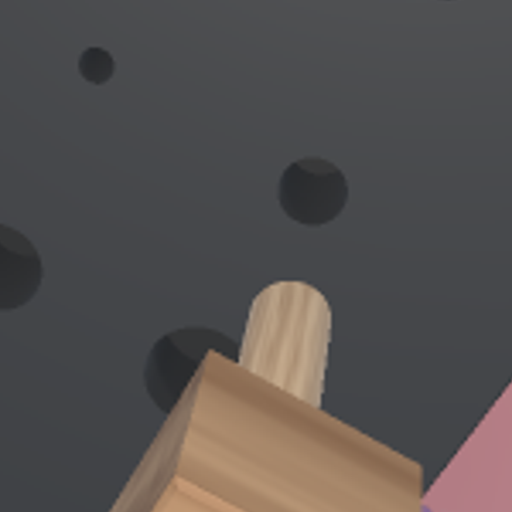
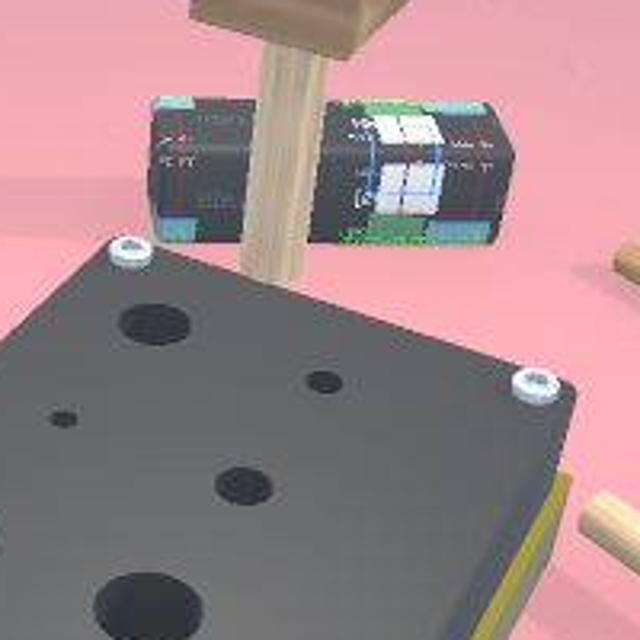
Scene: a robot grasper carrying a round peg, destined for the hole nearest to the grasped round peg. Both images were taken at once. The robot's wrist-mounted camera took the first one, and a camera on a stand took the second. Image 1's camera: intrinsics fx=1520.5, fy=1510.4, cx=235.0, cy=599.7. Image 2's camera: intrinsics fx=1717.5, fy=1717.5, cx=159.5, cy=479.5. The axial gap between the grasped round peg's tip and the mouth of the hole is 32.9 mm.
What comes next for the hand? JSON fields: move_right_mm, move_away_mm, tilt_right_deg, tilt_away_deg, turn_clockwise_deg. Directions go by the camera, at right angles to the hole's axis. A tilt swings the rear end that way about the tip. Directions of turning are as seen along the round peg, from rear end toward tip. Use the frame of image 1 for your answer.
{"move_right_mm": 0.0, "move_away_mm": 0.0, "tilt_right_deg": 0, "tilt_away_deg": 0, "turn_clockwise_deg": 0}
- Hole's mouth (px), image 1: (312, 191)
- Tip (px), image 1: (290, 319)
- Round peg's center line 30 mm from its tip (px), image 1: (258, 487)
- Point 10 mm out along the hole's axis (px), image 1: (306, 226)
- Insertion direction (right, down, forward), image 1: [0.10, -0.57, 0.81]
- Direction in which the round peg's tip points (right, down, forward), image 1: [0.11, -0.57, 0.81]
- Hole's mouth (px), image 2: (243, 486)
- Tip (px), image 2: (271, 266)
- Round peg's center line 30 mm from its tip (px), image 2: (300, 20)
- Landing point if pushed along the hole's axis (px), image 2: (243, 486)
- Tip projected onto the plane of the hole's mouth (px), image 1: (312, 191)
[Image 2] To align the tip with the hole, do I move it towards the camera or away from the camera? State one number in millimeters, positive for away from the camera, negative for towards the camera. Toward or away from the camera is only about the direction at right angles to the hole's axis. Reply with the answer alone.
0.0
